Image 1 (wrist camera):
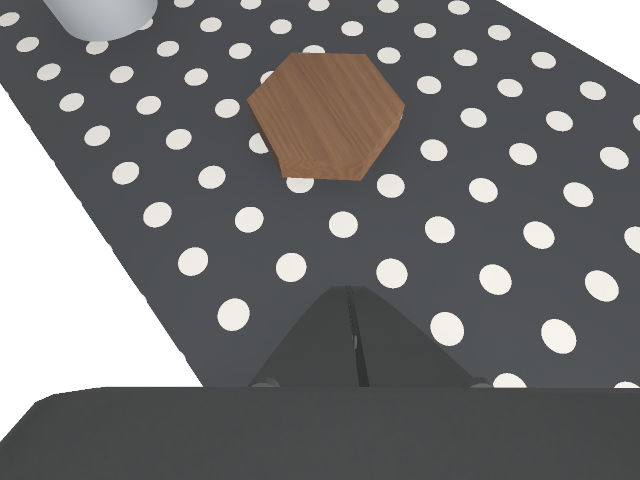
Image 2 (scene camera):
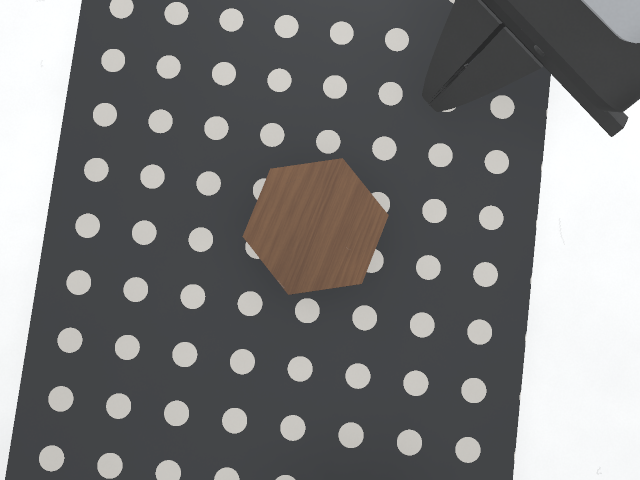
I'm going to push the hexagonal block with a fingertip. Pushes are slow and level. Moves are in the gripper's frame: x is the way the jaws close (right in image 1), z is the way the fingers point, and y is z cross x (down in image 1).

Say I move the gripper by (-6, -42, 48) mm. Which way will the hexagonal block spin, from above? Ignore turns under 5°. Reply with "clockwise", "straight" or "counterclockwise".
straight

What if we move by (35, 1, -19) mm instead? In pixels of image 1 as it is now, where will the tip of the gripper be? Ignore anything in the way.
(481, 336)

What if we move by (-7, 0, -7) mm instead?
(326, 303)

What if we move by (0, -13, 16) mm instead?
(345, 233)
